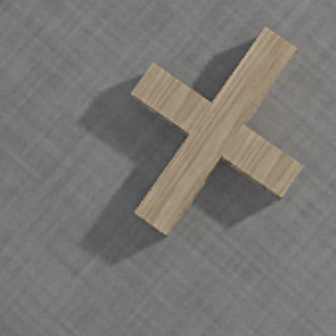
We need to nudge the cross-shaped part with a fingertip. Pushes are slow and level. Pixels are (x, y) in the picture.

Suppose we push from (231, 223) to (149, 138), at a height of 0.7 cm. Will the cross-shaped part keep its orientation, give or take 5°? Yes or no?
No
